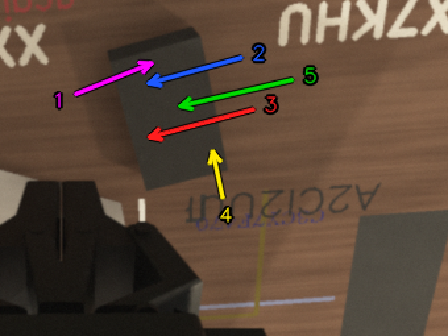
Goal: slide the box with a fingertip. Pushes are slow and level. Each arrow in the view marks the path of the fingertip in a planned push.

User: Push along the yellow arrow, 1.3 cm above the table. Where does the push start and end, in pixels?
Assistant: From (222, 197) to (212, 151)

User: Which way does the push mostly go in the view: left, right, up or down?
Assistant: up

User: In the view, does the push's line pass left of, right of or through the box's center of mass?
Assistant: Right of it

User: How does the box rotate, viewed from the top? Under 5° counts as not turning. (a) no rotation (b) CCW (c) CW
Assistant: b
